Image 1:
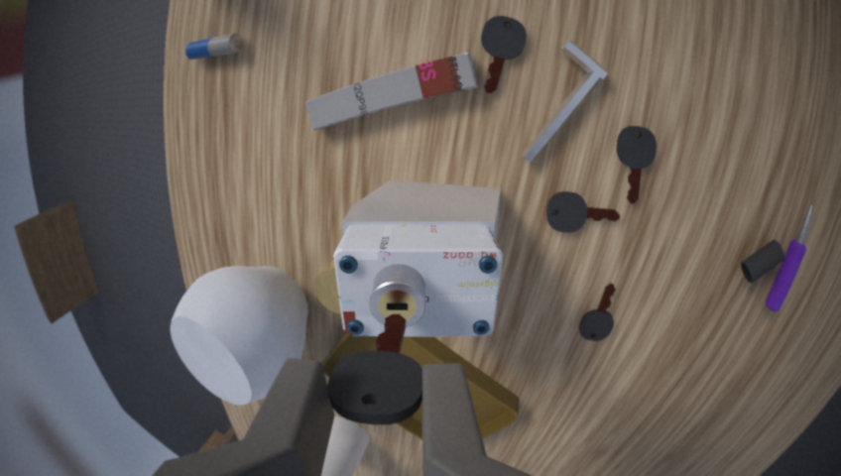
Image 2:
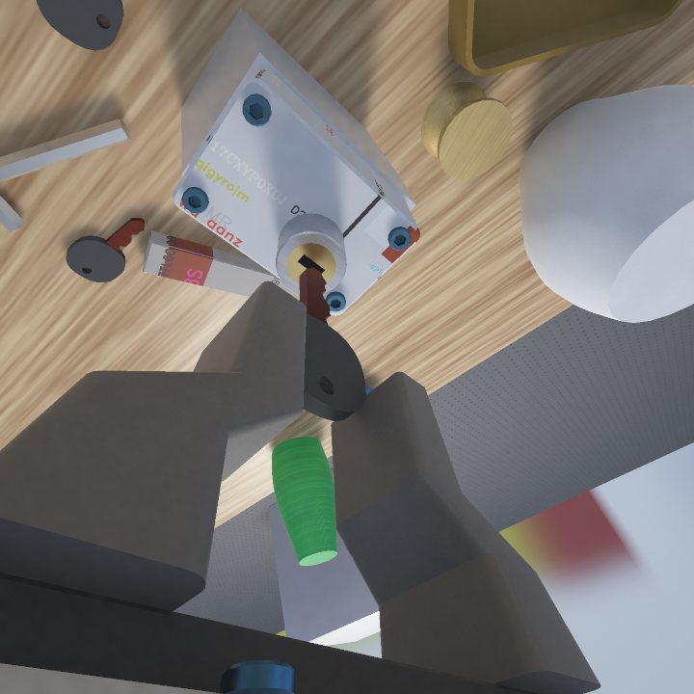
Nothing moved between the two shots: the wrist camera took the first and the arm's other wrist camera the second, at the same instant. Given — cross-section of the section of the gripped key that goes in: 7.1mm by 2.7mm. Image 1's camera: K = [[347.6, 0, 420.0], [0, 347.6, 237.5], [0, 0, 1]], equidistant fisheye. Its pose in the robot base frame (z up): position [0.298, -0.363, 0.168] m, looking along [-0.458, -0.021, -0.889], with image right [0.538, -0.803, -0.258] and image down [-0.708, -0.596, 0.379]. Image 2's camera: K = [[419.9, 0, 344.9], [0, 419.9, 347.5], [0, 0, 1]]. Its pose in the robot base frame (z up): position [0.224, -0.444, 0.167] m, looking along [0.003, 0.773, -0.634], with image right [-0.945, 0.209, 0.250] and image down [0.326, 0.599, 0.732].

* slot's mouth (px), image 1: (397, 306)
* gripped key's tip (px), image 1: (396, 317)
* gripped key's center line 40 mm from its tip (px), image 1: (369, 408)
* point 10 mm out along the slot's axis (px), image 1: (395, 324)
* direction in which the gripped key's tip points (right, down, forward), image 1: [0.09, -0.33, 0.94]
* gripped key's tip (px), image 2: (313, 273)
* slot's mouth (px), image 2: (311, 265)
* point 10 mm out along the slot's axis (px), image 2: (311, 284)
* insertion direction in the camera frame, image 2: [-0.06, -0.63, 0.78]
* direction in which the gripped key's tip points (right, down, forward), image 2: [-0.09, -0.71, 0.70]
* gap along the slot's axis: 5.0 mm
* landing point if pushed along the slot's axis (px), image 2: (313, 263)
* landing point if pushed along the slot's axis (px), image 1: (397, 308)
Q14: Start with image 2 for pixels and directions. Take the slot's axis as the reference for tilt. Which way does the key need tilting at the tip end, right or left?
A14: Right
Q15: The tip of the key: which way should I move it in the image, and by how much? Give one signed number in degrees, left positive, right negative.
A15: -2°
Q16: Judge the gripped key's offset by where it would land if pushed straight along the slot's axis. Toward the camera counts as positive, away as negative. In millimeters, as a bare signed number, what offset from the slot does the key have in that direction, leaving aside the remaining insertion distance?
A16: 0.6
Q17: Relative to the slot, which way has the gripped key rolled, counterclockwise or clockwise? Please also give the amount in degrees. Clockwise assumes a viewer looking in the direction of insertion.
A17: 0 degrees
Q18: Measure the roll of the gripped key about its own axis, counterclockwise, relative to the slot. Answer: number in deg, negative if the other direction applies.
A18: 0
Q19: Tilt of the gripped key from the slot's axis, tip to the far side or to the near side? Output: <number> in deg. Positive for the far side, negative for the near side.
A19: -6
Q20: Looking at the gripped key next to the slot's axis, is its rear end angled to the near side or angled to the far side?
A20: far side
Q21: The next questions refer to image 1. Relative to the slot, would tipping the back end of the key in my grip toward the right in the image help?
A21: Yes
